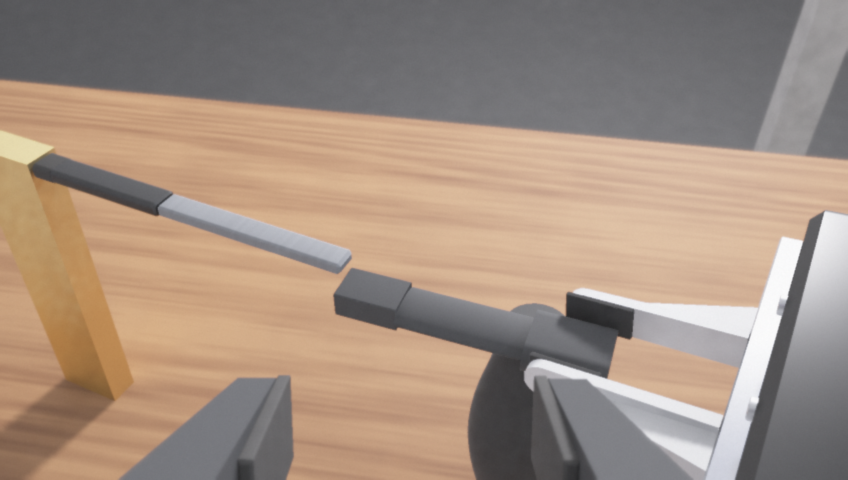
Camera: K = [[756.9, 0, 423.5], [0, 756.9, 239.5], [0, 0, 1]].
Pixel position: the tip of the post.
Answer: [346, 263]
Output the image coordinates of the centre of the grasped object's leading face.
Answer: [343, 290]
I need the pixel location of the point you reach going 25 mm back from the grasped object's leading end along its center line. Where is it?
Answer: [426, 312]
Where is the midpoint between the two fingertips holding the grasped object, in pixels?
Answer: [548, 335]
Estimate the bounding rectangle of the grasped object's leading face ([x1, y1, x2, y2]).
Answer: [332, 266, 353, 315]
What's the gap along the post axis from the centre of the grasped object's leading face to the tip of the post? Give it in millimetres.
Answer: 1 mm
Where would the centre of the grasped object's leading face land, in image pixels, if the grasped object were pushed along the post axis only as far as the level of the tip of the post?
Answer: [339, 289]
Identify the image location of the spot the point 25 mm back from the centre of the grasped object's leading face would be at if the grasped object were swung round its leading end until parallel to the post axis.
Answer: [424, 317]
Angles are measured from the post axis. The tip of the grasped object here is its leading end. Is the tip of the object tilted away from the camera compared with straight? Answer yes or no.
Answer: no
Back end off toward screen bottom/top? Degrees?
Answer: Toward screen top, 4°
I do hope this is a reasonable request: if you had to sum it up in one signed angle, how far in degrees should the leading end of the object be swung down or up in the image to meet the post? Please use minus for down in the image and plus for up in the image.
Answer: +4°
